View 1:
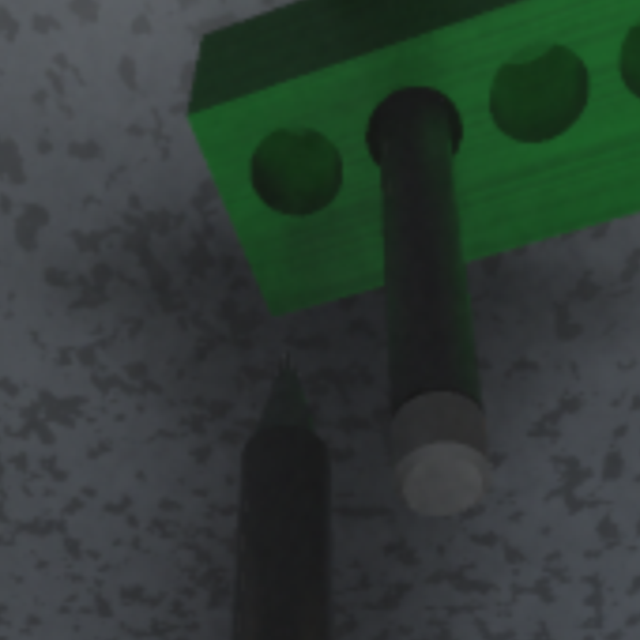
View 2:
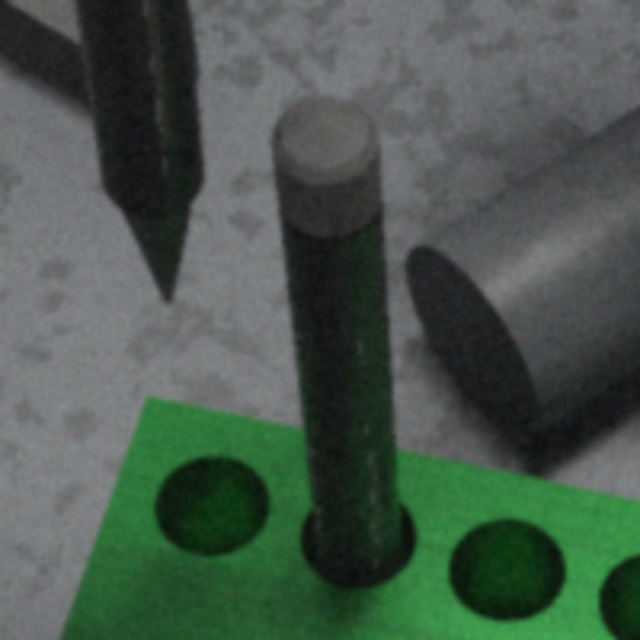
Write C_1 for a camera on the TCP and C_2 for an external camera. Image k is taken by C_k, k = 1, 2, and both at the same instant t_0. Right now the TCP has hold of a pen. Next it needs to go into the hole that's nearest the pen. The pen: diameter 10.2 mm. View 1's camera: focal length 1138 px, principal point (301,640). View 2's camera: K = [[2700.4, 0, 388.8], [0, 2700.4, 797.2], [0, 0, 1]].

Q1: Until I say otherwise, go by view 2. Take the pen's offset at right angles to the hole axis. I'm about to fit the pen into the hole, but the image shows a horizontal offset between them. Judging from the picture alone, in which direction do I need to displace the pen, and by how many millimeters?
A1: Right, 0.7 mm.
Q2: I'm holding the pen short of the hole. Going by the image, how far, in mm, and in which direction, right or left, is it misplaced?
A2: 0.7 mm, left
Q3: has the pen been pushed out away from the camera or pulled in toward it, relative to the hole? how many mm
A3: pulled in toward the camera, 0.7 mm
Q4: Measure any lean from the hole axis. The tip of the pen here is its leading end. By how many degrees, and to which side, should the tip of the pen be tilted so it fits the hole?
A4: 2° to the right
